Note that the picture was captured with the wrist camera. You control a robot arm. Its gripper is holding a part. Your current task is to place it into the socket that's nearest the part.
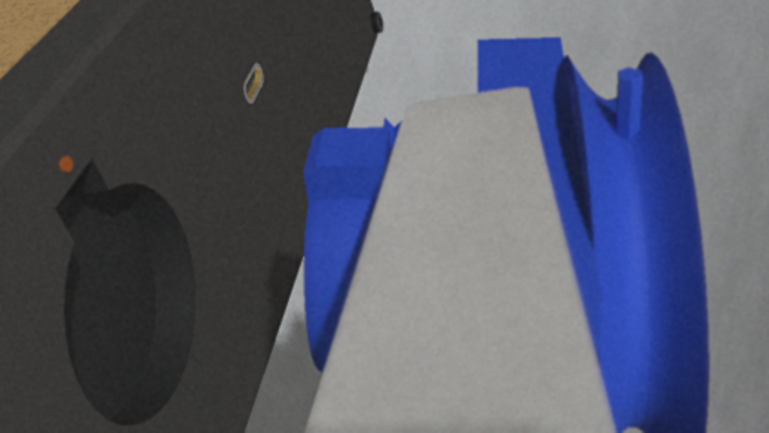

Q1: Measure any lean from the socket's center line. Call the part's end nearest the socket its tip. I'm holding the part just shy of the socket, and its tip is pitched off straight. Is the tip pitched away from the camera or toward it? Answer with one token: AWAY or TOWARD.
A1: TOWARD
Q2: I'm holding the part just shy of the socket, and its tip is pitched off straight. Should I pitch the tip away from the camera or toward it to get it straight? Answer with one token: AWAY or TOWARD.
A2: AWAY
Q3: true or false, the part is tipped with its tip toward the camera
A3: true
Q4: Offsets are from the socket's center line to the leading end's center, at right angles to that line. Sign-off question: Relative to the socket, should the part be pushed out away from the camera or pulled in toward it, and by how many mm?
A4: In toward the camera, 2.2 mm
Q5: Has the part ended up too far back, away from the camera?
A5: Yes
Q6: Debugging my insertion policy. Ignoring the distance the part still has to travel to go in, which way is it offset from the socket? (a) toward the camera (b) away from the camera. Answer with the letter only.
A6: b
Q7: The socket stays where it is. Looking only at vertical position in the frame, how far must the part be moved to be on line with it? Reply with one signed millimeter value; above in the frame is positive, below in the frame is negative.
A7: -1.8 mm
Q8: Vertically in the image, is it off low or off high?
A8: High
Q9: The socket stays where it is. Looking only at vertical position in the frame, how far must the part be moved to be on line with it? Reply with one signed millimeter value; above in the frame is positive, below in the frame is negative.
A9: -1.8 mm
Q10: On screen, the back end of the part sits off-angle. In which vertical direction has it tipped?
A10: Down
